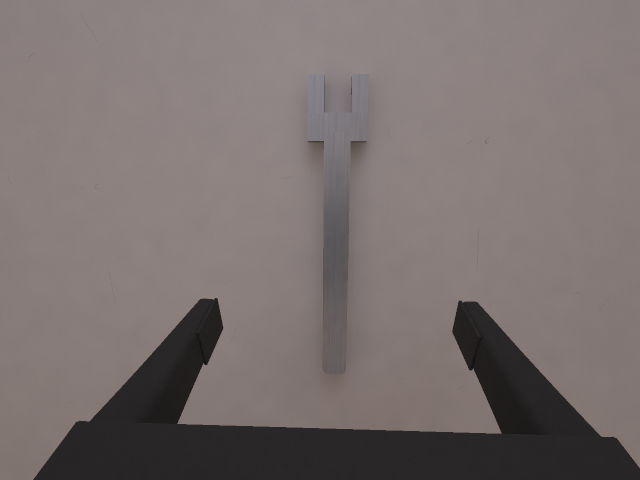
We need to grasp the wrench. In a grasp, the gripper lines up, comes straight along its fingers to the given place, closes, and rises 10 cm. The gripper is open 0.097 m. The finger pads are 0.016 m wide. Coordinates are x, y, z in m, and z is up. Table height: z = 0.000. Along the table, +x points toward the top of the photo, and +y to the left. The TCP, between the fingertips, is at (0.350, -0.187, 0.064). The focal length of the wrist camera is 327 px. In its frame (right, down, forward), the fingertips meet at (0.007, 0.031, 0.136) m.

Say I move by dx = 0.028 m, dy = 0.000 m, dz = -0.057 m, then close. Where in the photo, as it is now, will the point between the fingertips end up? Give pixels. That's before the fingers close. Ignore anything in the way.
(335, 224)

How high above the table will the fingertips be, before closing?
0.008 m

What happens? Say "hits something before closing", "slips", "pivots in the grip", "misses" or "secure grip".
secure grip

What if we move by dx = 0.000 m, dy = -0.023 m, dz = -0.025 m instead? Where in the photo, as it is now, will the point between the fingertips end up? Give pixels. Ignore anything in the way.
(382, 293)

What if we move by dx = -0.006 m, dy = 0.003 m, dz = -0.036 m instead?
(329, 296)

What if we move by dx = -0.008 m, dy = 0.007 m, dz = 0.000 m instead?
(318, 332)

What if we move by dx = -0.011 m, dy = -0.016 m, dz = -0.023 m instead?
(368, 316)
